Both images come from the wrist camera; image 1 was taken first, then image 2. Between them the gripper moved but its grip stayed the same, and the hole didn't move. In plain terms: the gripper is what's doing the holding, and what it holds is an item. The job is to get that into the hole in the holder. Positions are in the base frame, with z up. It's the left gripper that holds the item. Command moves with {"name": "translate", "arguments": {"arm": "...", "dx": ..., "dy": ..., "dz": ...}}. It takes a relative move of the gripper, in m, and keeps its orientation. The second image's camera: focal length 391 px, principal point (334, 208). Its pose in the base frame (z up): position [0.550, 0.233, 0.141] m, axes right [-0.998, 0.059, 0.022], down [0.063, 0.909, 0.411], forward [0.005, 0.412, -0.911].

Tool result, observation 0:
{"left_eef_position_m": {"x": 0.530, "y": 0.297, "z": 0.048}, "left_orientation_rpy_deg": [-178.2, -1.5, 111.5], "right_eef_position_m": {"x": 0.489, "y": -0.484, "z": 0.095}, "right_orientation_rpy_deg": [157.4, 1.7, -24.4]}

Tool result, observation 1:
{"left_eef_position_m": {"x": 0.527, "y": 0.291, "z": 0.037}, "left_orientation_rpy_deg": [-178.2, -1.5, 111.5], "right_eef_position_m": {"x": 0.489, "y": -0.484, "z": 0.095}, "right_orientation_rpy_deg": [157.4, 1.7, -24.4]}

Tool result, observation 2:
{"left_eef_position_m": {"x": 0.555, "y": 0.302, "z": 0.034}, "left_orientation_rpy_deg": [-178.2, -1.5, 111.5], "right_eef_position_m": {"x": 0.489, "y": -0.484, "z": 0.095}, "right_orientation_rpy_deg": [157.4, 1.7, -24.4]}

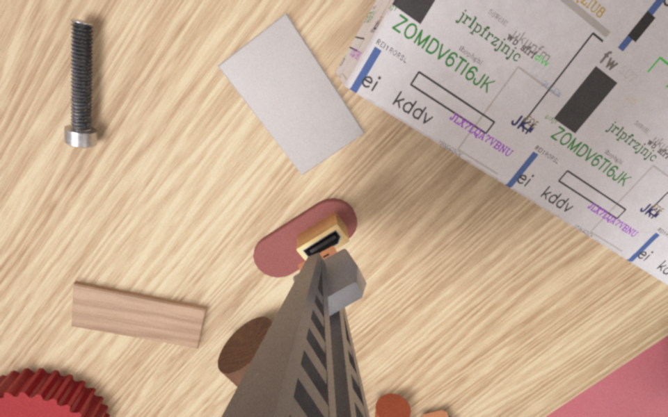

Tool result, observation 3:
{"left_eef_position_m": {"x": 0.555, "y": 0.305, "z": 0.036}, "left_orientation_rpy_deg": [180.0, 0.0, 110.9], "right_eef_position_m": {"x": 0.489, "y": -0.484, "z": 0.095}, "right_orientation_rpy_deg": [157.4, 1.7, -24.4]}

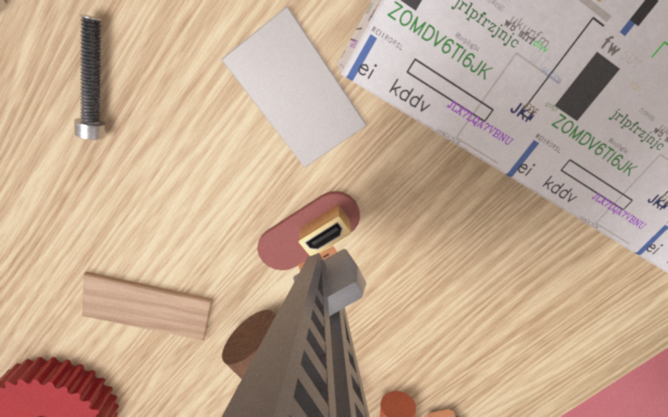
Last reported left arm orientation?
[180.0, 0.0, 110.9]

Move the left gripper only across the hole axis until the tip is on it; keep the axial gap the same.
{"name": "translate", "arguments": {"arm": "left", "dx": -0.003, "dy": -0.004, "dz": 0.000}}

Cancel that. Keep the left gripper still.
{"name": "translate", "arguments": {"arm": "left", "dx": 0.000, "dy": 0.000, "dz": 0.000}}
